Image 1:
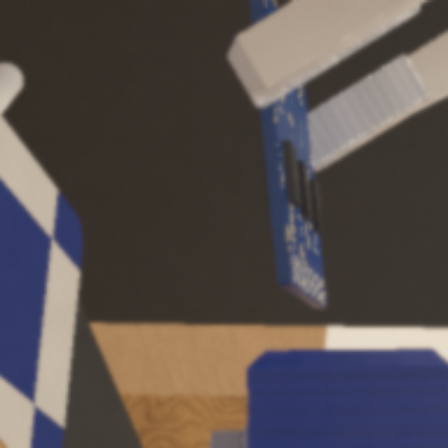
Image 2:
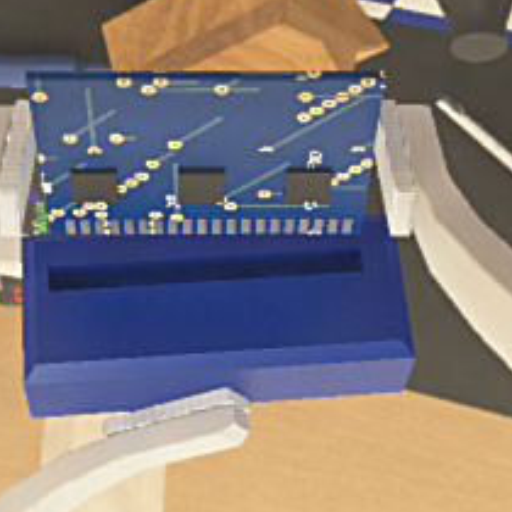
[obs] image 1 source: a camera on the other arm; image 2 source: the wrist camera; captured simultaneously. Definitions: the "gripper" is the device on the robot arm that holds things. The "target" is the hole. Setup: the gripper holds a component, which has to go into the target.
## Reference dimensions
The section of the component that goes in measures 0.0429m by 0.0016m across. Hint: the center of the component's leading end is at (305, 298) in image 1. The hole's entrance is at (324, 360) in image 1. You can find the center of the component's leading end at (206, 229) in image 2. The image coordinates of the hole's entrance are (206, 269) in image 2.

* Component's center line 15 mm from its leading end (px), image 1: (293, 181)
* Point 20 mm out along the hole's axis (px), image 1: (322, 204)
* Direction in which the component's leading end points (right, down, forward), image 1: [0.10, 0.99, 0.04]
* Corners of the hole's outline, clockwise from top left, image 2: (47, 267), (360, 247), (364, 271), (48, 291)
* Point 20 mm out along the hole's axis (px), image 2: (209, 205)
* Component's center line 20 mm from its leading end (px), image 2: (205, 148)
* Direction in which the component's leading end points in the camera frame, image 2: [-0.02, 0.58, 0.81]
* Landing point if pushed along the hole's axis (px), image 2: (204, 254)
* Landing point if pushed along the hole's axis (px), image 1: (306, 360)
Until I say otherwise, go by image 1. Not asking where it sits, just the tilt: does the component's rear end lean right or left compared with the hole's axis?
Left
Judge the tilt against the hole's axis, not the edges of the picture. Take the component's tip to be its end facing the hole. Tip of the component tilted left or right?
Right
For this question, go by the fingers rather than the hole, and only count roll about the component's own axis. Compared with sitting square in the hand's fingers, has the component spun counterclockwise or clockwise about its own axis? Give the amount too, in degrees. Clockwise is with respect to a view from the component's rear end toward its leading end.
0 degrees
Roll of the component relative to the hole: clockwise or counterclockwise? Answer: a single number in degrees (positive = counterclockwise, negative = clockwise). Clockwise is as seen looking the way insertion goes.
-4
